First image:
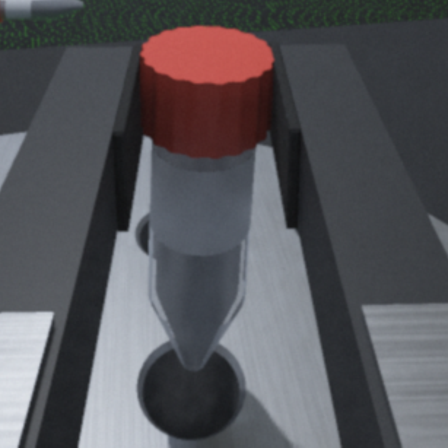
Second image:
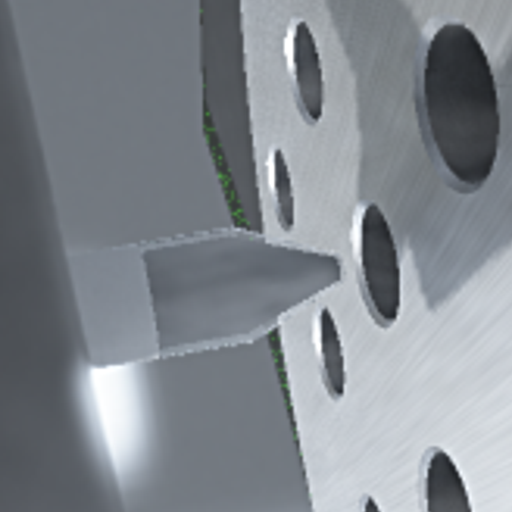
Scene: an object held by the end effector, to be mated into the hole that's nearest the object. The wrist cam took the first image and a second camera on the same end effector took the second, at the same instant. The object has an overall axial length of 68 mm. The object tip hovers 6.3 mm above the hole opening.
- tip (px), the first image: [193, 360]
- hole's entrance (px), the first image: [191, 383]
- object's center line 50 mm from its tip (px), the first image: [204, 141]
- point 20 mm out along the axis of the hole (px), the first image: [195, 303]
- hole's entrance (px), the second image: [374, 264]
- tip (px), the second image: [340, 267]
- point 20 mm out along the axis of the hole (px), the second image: [264, 281]
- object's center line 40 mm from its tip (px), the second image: [110, 307]
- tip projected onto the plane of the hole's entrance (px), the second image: [374, 262]
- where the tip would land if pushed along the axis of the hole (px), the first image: [192, 385]
